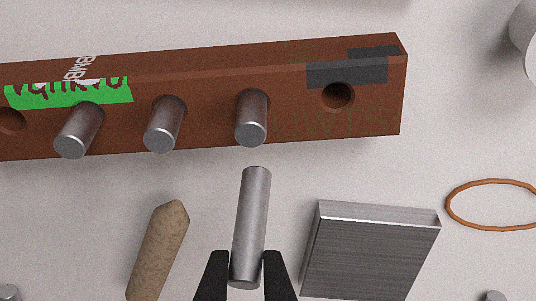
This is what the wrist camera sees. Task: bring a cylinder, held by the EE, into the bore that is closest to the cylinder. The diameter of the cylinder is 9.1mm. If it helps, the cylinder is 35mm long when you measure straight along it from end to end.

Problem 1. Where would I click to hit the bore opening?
x=336, y=97
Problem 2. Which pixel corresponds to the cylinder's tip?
x=257, y=172
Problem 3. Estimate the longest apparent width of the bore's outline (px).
31 px
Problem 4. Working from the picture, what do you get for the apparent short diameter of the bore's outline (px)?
26 px
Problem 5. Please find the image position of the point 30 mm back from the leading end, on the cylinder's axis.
x=245, y=268
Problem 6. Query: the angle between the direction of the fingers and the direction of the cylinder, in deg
32°
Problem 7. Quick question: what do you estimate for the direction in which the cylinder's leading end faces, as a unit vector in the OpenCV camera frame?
[0.10, -0.86, 0.50]
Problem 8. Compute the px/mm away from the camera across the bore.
2.8
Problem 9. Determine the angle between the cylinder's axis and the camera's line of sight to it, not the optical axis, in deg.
63°
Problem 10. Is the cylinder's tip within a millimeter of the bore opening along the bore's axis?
no
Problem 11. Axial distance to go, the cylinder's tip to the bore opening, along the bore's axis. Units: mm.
14.0 mm
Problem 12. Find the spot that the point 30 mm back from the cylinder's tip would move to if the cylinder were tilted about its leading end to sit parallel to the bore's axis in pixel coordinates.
x=254, y=247
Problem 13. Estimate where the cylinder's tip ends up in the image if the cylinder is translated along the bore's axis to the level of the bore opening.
x=258, y=145
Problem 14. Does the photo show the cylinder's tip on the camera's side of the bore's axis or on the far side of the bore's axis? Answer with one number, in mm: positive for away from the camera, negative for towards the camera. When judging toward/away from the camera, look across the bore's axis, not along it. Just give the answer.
15.6
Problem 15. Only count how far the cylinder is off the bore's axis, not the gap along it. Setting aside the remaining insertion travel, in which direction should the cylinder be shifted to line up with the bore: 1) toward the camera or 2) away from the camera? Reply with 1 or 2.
1
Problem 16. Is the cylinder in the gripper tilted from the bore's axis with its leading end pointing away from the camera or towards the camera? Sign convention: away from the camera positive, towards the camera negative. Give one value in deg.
-22
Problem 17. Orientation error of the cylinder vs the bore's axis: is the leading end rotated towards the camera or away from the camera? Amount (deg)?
towards, 22°
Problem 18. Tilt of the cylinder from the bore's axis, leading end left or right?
right
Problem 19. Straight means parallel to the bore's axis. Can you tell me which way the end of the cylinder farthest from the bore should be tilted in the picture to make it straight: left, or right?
Right
